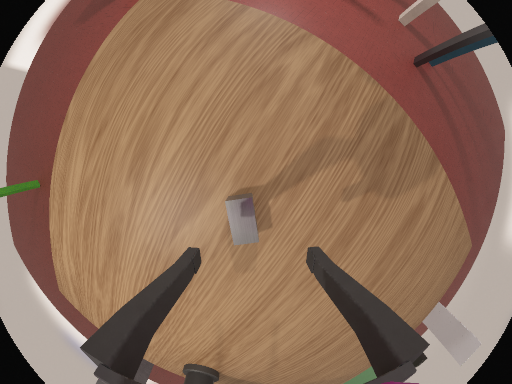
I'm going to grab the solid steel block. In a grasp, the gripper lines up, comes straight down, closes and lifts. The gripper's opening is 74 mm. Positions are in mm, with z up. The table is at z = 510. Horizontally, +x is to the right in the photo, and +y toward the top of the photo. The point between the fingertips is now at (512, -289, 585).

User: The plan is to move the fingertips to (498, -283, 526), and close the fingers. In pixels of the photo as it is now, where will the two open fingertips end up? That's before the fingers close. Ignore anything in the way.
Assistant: (203, 219) and (277, 219)

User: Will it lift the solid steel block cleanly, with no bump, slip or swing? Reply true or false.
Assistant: true

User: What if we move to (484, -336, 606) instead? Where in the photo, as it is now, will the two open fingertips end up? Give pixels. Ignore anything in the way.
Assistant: (169, 314) and (266, 322)

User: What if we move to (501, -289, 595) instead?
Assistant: (181, 261) and (294, 263)

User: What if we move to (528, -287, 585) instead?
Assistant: (223, 254) and (328, 250)

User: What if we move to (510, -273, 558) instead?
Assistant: (205, 220) and (297, 220)

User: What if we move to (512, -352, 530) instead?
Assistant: (221, 278) and (287, 277)

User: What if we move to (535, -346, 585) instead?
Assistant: (238, 311) and (323, 305)

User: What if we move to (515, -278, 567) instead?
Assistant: (209, 230) and (306, 230)

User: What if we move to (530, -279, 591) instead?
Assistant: (224, 247) and (335, 243)
